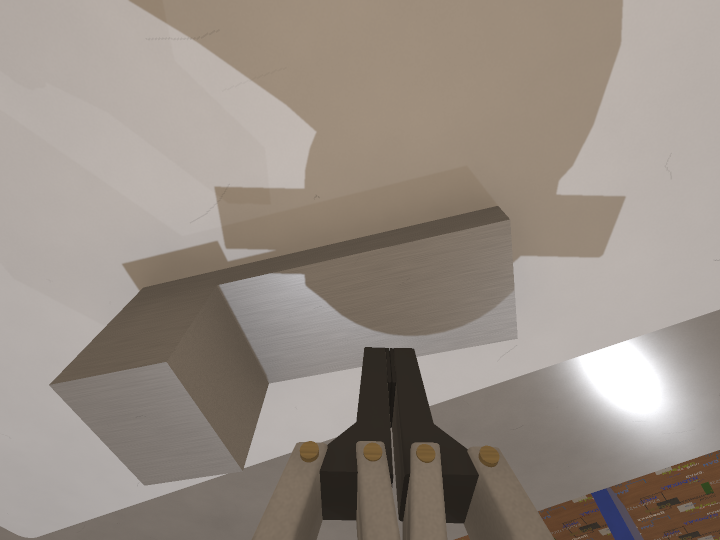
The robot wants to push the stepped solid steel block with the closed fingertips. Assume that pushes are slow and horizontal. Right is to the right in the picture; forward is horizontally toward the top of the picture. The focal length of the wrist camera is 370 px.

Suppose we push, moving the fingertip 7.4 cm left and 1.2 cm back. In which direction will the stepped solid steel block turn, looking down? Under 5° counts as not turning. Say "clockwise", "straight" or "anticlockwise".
straight
